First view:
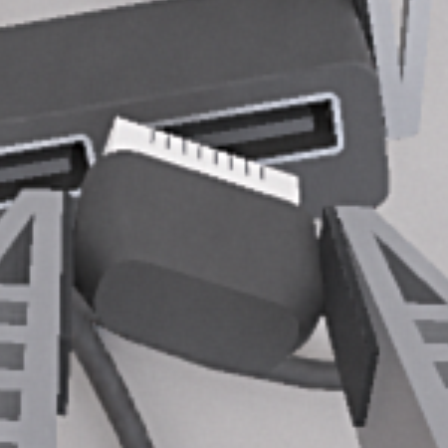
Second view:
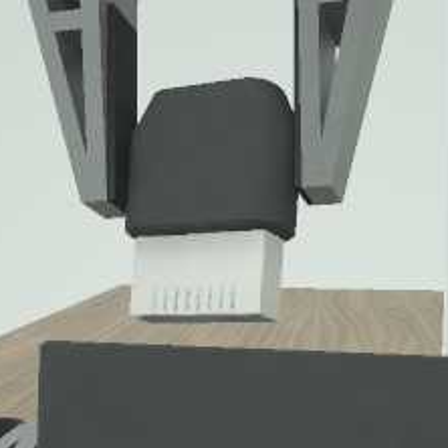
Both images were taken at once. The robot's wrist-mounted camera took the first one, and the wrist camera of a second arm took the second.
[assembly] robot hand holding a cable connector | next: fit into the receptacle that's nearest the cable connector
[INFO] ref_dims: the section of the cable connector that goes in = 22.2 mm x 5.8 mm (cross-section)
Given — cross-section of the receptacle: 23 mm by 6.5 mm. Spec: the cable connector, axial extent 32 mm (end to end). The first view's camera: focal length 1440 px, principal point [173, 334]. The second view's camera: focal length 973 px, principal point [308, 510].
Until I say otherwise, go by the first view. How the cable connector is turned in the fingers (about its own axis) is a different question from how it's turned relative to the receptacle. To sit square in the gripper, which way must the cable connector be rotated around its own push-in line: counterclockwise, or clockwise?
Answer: It must be rotated counterclockwise, by 14 degrees.
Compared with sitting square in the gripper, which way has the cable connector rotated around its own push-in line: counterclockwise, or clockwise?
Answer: It has rotated clockwise, by 14 degrees.
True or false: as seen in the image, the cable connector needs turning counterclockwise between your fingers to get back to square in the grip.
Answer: True
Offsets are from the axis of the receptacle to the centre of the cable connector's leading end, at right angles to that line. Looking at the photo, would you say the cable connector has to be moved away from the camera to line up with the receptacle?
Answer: No
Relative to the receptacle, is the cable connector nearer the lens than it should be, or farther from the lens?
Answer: Farther
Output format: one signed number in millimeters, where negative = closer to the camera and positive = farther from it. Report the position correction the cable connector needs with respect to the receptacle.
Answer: -0.8
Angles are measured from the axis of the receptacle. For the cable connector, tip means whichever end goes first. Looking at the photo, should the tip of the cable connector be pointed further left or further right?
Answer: It should be pointed further left.
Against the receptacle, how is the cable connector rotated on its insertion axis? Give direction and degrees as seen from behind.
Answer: Clockwise 29°
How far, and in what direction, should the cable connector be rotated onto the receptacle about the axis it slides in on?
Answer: 29 degrees counterclockwise
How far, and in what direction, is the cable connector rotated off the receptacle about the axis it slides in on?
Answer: 29 degrees clockwise
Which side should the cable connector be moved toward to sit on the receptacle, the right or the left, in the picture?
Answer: right
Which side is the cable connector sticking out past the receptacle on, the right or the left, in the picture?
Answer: left
